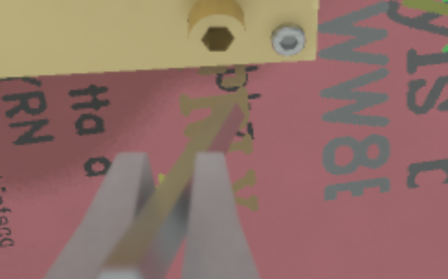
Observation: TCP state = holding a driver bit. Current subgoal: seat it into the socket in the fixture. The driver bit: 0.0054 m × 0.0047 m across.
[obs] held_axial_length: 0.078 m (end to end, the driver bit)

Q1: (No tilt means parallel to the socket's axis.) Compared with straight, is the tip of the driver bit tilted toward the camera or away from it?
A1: The tip is tilted 29° away from the camera.

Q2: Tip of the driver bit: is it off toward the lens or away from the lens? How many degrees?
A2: Away from the lens, 29°

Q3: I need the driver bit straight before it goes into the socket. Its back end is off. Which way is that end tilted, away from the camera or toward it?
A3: Toward the camera.

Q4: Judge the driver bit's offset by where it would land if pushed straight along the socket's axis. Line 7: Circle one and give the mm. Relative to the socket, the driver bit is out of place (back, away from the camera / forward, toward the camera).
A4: Back, away from the camera, 4 mm

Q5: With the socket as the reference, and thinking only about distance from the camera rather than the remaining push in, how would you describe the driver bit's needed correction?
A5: Closer to the camera

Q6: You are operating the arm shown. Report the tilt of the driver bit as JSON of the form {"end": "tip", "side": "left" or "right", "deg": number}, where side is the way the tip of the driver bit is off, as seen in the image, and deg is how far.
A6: {"end": "tip", "side": "right", "deg": 7}

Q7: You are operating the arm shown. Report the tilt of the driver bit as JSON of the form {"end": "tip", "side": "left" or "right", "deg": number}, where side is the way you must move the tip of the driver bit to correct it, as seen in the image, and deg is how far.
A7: {"end": "tip", "side": "left", "deg": 7}
